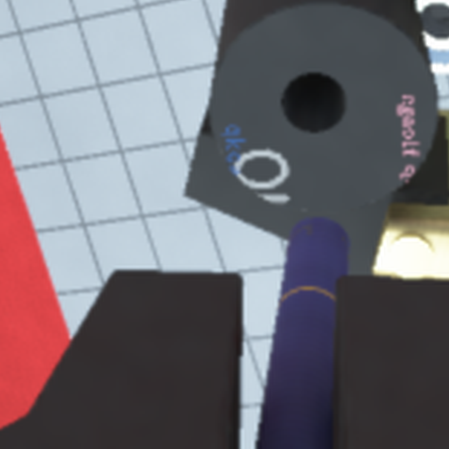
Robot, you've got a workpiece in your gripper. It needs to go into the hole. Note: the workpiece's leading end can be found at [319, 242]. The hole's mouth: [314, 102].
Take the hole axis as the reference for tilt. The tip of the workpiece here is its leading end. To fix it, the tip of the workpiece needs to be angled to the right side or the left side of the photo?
It needs to be angled to the left side.
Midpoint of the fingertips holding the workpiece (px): [286, 414]
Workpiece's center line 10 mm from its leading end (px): [307, 340]
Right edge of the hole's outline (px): [346, 102]
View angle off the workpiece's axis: 36°
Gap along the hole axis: 20.4 mm
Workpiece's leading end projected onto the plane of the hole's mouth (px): [316, 102]
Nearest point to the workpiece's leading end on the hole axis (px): [316, 243]
